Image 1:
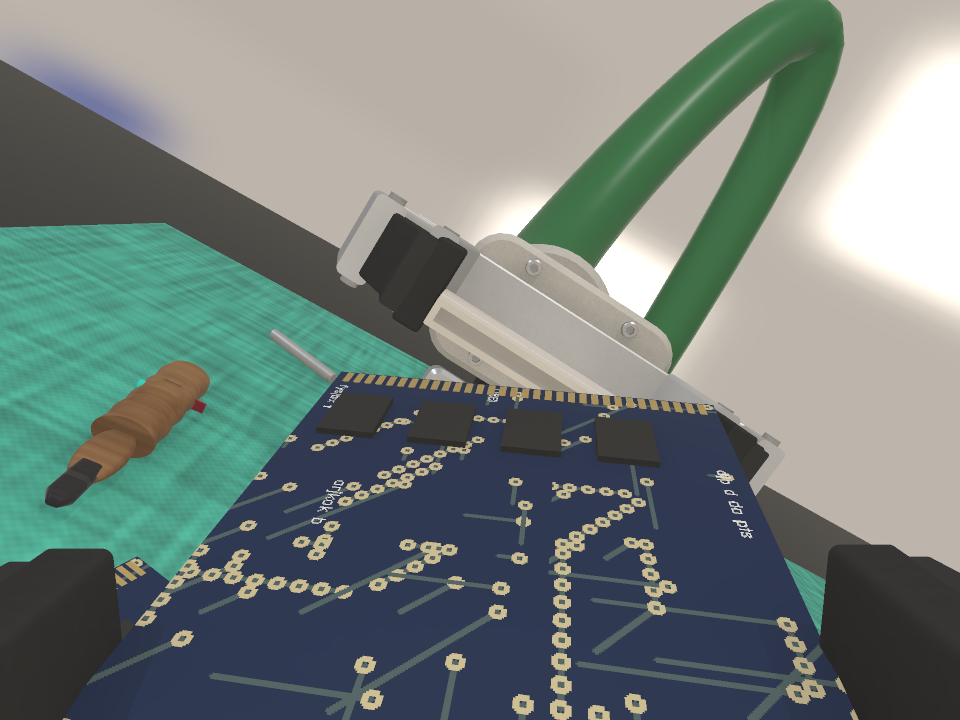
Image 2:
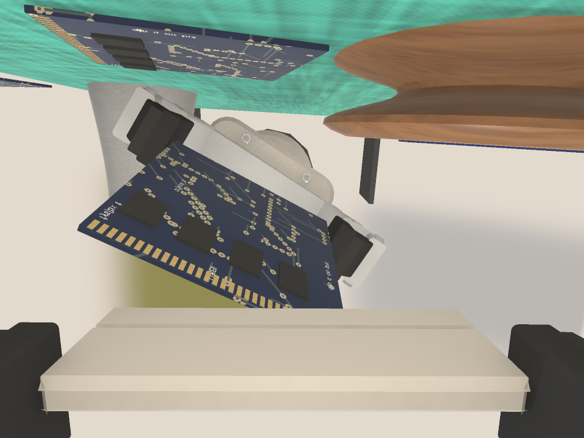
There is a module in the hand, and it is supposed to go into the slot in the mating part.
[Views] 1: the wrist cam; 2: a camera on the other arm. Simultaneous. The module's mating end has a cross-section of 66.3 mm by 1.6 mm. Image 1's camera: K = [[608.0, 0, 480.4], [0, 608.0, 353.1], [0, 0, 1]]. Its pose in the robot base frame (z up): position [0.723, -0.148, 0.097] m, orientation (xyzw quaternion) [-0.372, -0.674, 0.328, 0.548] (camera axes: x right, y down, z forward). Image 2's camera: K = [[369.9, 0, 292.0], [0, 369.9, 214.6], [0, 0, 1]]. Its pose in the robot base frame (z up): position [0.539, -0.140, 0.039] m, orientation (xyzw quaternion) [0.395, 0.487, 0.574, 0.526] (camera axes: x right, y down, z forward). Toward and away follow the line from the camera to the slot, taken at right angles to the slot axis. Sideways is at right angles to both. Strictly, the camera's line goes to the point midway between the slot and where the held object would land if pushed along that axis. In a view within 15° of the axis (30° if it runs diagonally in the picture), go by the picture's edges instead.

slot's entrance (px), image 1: [586, 407]
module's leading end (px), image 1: [521, 391]
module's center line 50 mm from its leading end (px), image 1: [486, 606]
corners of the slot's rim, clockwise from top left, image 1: [441, 307], [733, 490], [724, 502], [432, 320]
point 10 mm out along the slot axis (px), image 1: [596, 422]
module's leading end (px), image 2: [225, 294]
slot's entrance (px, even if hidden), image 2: [286, 321]
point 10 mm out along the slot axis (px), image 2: [287, 301]
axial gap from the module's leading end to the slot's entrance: 7.2 mm
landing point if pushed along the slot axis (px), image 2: [219, 308]
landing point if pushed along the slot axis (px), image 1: [518, 382]

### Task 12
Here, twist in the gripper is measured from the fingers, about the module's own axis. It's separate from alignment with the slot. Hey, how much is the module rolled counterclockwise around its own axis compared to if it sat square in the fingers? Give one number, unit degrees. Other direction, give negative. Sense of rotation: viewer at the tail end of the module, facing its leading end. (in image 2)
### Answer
-2

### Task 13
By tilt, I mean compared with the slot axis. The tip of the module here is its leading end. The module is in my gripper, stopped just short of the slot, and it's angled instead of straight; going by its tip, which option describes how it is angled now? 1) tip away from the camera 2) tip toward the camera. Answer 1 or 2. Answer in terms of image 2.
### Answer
1

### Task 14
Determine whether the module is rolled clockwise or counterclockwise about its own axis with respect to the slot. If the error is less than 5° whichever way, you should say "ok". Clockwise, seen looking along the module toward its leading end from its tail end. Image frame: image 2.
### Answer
counterclockwise

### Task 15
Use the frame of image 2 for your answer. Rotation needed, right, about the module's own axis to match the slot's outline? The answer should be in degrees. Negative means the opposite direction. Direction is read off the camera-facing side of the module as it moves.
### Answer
-30
